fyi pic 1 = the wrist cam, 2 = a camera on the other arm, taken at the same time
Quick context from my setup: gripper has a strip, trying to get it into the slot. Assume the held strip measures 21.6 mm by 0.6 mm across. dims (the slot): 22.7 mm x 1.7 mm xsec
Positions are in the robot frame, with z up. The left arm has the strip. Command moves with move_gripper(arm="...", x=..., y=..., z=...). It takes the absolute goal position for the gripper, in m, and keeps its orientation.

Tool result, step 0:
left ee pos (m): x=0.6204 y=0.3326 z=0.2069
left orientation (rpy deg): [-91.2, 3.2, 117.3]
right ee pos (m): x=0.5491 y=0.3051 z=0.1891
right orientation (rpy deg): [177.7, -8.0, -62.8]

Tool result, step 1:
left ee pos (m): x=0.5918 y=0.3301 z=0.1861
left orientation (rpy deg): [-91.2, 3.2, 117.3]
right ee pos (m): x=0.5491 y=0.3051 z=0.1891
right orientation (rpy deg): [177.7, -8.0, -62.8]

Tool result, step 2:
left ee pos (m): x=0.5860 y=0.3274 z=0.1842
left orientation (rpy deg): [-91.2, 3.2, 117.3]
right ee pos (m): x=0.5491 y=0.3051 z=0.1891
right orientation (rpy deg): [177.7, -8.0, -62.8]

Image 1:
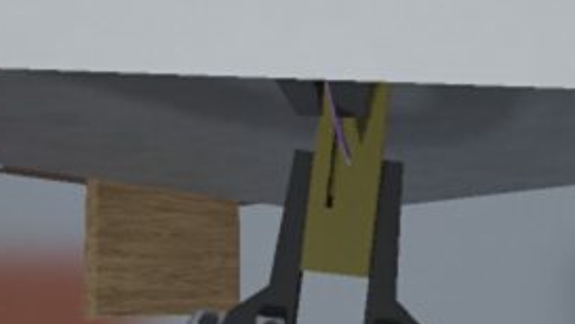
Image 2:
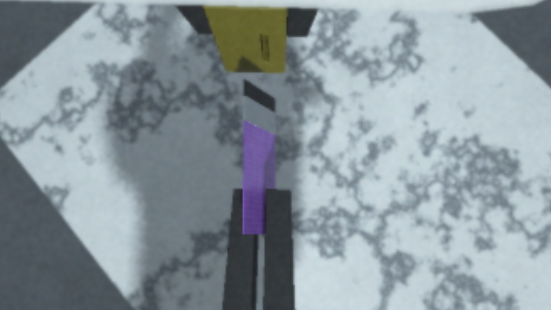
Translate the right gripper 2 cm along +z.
move_gripper(arm="right", x=0.5491, y=0.3051, z=0.2091)
